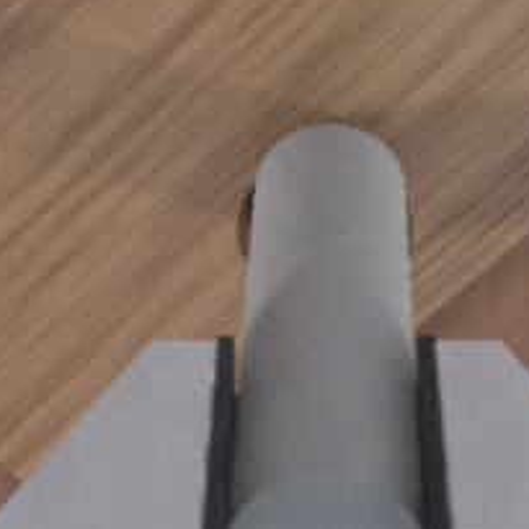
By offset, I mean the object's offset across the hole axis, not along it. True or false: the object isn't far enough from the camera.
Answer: True

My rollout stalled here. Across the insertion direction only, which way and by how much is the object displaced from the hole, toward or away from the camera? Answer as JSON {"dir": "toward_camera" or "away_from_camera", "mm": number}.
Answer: {"dir": "toward_camera", "mm": 4.7}

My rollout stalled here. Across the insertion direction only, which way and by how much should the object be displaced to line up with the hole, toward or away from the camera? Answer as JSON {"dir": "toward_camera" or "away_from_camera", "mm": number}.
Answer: {"dir": "away_from_camera", "mm": 4.7}
